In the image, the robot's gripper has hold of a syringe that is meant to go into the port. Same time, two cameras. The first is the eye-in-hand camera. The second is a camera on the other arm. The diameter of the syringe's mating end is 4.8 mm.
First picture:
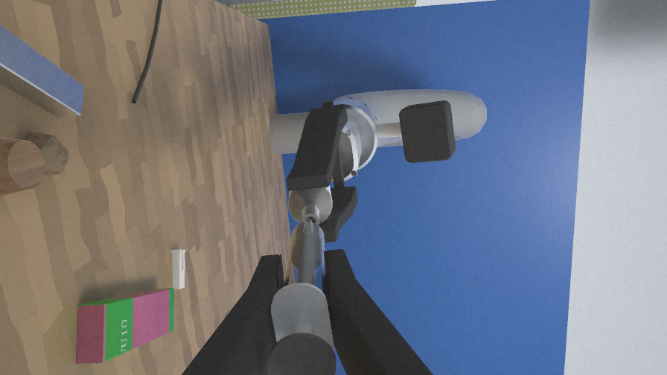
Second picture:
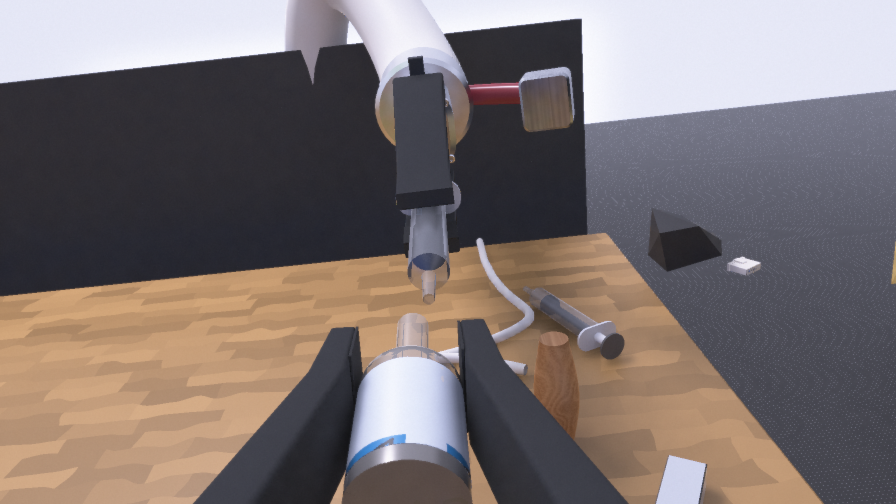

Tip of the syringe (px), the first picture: (308, 223)
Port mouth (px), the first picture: (310, 221)
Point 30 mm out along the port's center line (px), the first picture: (311, 244)
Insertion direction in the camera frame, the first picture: [-0.06, -0.26, 0.96]
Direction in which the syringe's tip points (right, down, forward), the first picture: [-0.04, -0.26, 0.97]
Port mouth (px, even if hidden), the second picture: (412, 325)
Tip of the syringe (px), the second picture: (429, 299)
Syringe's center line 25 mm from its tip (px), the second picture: (428, 262)
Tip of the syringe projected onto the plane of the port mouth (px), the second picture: (429, 326)
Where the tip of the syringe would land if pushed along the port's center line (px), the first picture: (308, 213)
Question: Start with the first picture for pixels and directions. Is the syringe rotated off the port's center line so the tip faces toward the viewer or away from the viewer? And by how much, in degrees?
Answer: 0.0°
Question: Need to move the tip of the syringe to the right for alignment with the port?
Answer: Yes
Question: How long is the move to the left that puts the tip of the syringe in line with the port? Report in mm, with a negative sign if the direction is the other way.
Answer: -1.2
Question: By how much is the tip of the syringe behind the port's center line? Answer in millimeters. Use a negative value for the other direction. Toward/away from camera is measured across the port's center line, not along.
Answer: -4.6
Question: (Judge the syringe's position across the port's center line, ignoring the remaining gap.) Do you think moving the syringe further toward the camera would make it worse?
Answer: Yes
